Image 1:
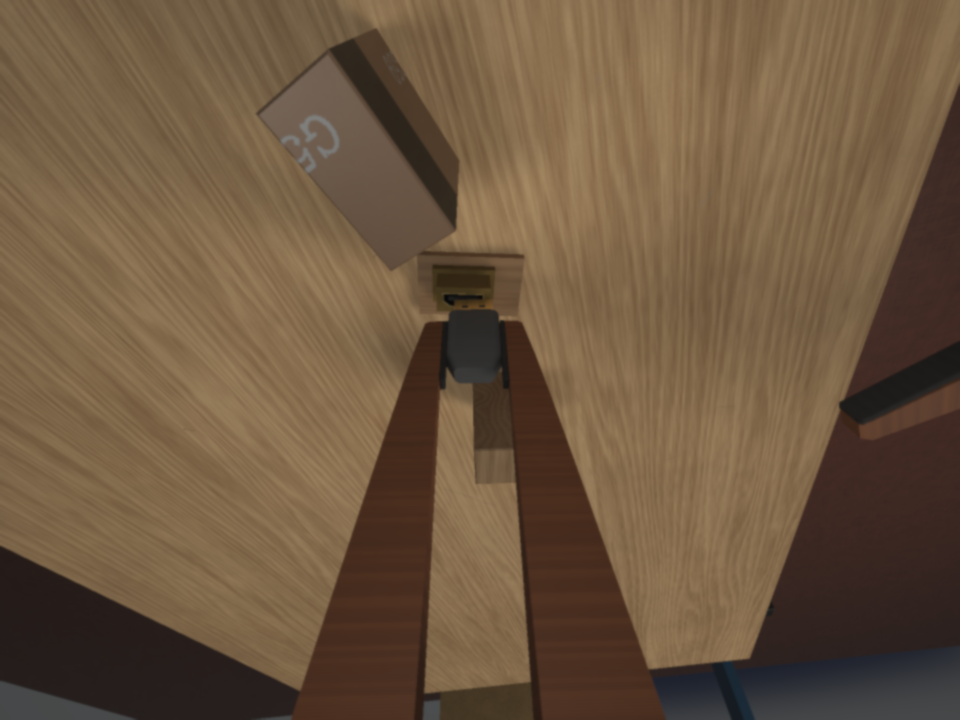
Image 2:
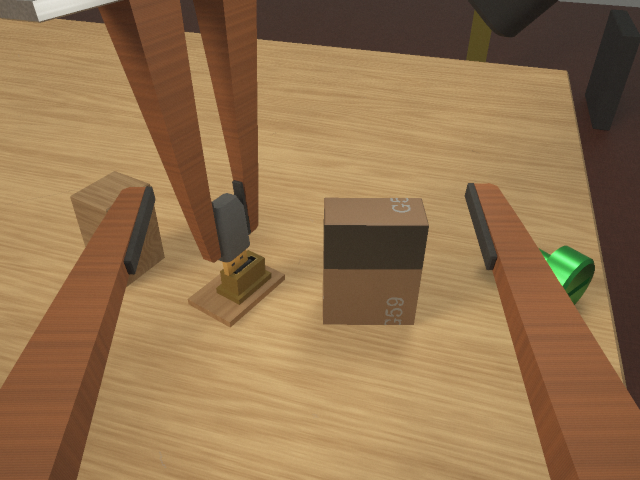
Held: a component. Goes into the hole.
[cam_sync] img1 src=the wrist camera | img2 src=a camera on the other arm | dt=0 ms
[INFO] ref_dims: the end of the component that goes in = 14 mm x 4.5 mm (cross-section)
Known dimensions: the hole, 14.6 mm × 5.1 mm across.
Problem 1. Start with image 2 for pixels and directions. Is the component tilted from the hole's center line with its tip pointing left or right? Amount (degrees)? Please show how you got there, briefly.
Tip at (235, 266)
30 mm back along its center line: (224, 212)
If it were straight, that would be at (229, 214)
The difference has a component of 4.7 px left
At about 2.29 px/mm, that's 4.7 / 2.29 = 2.1 mm
Its tail end leans asin(2.1 / 30) = 4° that way, so its tip points right
Final answer: 4 degrees right
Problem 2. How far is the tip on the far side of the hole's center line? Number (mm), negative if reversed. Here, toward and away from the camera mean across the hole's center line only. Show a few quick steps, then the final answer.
Image 2: tip at (235, 266), hole at (242, 264)
Image 1: tip at (473, 304), hole at (463, 300)
Let g be the gap along the axis, d the offset away from image 2's camera, and s the offset to the right in image 2
s ≈ -3.7 mm
In image 2 it looks -0.9 mm out along the axis: 0.77 g + 0.63 d + 0.01 s = -0.9
In image 1 it looks 3.8 mm across the axis (right is positive): -0.72 d - 0.7 s = 3.8
Solving: g = 0.3 mm, d = -1.7 mm
Final answer: -1.7
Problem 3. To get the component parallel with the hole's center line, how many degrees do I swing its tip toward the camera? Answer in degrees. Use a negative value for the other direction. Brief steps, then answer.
If it were straight, the component would be seen about 51° from end-on
It's seen about 55° from end-on
Its tail end leans 55 - 51 = 4° away from the camera, so its tip points toward the camera
Final answer: -4
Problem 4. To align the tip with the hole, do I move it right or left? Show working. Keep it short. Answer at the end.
Tip at (235, 266), hole at (242, 264)
Gap along the axis ≈ 0.4 mm
Pushed straight in, it lands at (235, 267)
Its miss has a component of 7.8 px left
Scale that way ≈ 2.13 px/mm
Offset = 7.8 / 2.13 = 3.7 mm
Final answer: Right
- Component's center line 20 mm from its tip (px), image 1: (473, 340)
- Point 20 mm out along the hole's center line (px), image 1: (462, 332)
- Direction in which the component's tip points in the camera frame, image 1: [-0.02, -0.72, 0.70]
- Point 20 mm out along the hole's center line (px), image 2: (239, 230)
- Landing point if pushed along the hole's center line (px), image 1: (473, 303)
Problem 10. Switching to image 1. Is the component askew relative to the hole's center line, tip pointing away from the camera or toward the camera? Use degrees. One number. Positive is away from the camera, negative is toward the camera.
-6
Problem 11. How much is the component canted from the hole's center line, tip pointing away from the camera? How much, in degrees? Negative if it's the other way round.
-6
